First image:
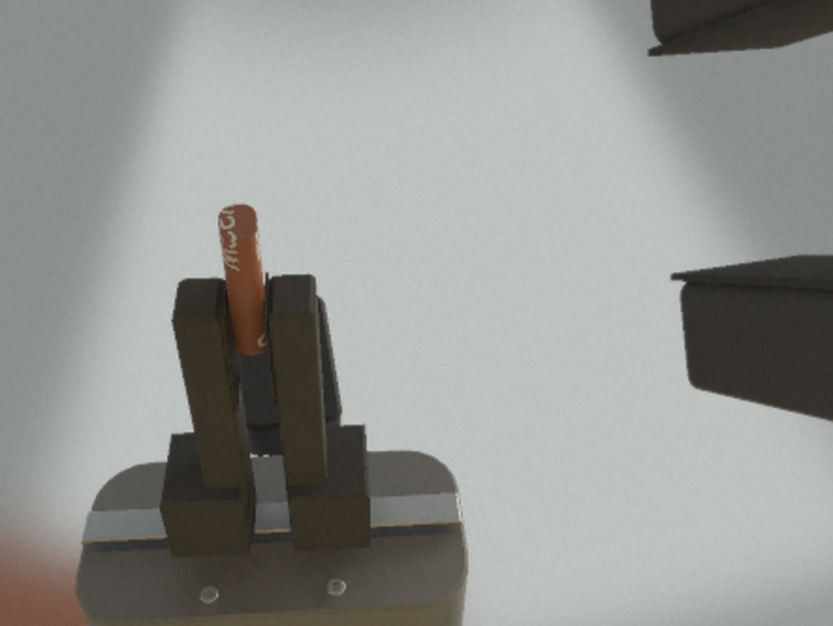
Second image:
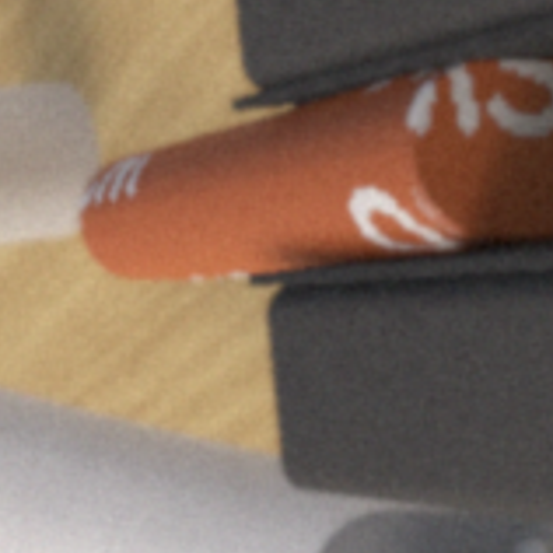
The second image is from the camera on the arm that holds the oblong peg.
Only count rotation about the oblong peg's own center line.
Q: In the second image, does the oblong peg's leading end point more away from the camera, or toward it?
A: Away
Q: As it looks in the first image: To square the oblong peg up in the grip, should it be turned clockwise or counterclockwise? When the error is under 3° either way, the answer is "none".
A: Clockwise
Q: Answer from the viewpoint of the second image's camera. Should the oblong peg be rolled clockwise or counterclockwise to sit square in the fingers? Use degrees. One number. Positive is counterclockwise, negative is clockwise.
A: 5
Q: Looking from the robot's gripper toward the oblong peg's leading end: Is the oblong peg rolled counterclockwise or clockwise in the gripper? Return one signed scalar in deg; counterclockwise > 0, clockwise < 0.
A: -5
